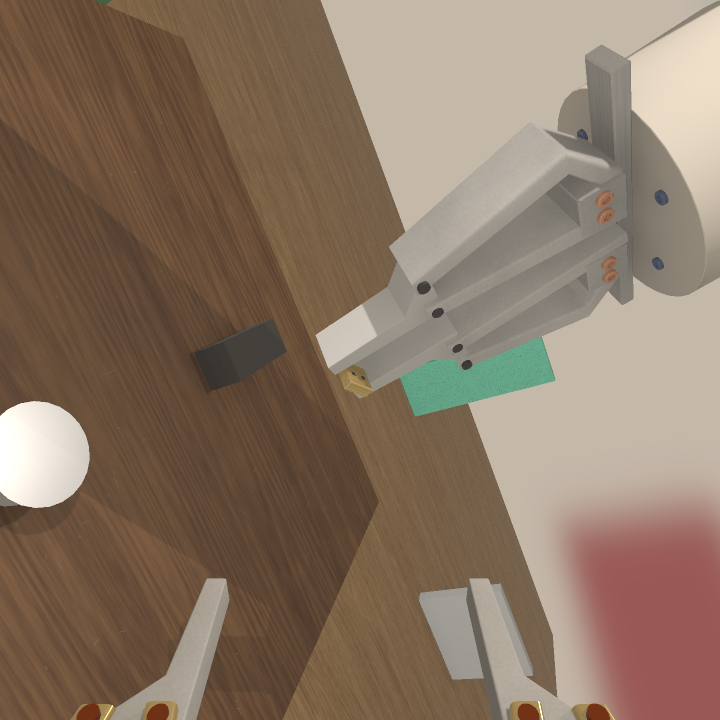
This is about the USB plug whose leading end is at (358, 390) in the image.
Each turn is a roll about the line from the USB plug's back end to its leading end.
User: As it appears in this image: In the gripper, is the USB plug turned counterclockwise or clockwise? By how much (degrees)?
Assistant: counterclockwise, 20 degrees
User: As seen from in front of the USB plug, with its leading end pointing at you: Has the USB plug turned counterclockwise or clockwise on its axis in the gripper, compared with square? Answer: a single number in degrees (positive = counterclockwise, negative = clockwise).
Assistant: 20
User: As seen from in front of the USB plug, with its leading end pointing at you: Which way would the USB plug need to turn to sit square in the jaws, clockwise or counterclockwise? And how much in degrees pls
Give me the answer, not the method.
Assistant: clockwise, 20 degrees
